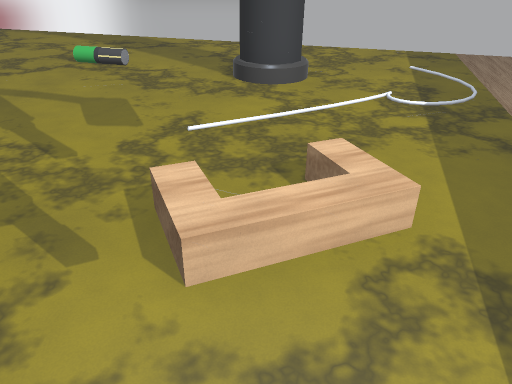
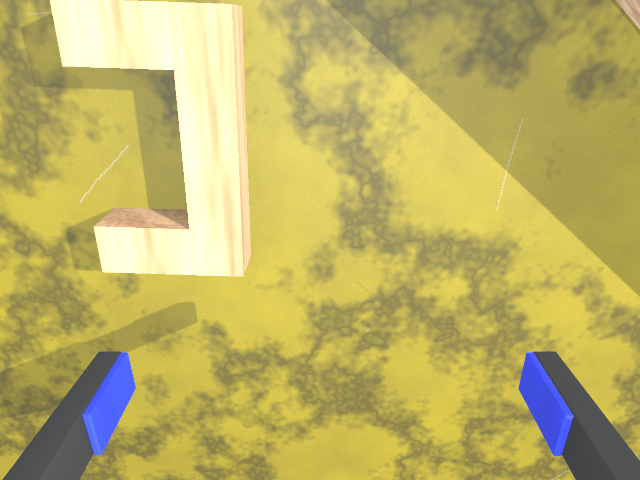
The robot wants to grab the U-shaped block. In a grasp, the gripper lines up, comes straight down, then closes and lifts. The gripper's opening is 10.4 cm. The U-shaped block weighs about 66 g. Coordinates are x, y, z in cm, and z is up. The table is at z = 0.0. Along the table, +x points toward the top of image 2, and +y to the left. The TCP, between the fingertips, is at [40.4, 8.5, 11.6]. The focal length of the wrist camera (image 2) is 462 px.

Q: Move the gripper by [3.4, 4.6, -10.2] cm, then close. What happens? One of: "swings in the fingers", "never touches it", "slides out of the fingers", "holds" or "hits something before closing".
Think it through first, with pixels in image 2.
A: Open fingertips: [103, 149] and [340, 147]
Their height above the table: 1.3 cm
Way in: clear.
The fingers overlap it by 1.0 cm from their tips.
Width at the pads: 2.3 cm
Once gripped, the pads press on it head-on.
Weight: about 66 g
Center of mass: [183, 148], 1.4 cm horizontally from the middle of where it's gripped
The pads can hold that.
Answer: holds

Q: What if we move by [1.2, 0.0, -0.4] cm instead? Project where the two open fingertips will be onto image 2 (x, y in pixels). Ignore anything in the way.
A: [130, 322] and [524, 322]

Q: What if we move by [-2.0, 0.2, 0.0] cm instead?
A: [136, 425] and [499, 426]
